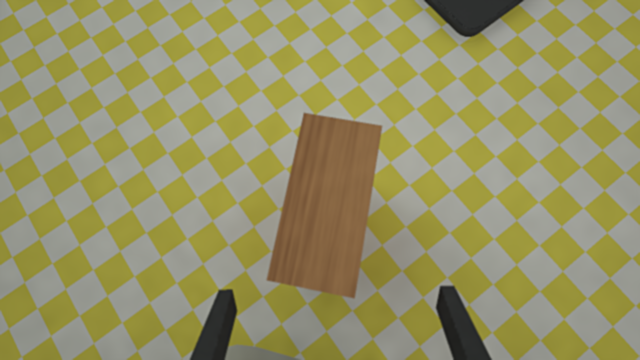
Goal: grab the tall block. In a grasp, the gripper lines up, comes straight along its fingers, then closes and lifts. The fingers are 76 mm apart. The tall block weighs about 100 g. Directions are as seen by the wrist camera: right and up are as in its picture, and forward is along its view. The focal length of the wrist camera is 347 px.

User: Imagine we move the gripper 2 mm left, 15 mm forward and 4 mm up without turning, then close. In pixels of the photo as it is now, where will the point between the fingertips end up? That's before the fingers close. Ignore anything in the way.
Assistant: (329, 276)

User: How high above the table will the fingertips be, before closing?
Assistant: 62 mm

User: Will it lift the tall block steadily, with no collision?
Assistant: Yes

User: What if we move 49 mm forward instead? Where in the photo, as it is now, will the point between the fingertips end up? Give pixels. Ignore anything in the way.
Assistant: (331, 266)

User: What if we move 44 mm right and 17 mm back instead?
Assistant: (472, 316)

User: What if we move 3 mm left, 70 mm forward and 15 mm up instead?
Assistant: (325, 232)

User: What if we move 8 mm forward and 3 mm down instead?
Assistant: (334, 299)

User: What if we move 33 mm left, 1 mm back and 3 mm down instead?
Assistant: (248, 307)

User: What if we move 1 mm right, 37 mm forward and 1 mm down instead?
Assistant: (334, 274)

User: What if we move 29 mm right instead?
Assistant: (412, 298)
